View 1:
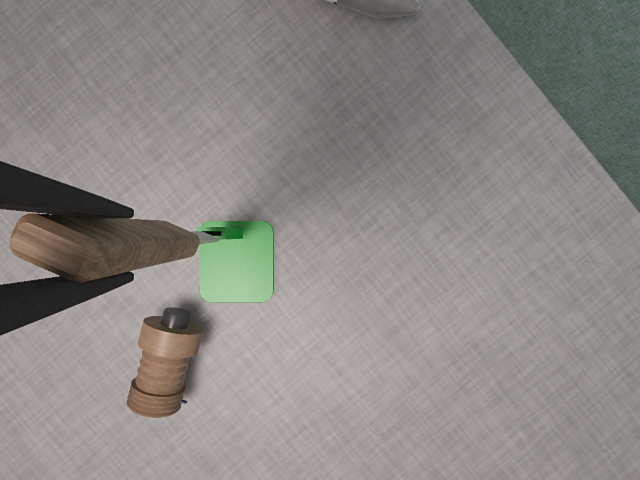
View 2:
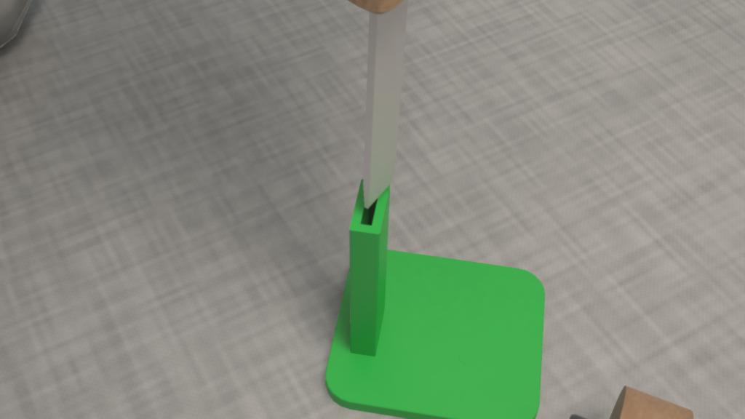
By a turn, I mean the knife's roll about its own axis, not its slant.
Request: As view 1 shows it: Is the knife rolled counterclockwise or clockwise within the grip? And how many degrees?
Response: 24.0 degrees clockwise
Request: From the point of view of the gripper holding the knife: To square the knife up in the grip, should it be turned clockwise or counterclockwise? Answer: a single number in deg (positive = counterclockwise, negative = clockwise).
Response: 24.0
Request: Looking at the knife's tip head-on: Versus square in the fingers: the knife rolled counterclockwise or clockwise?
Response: counterclockwise
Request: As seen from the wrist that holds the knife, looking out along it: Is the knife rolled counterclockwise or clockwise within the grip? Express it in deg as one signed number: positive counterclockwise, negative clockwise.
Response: -24.0
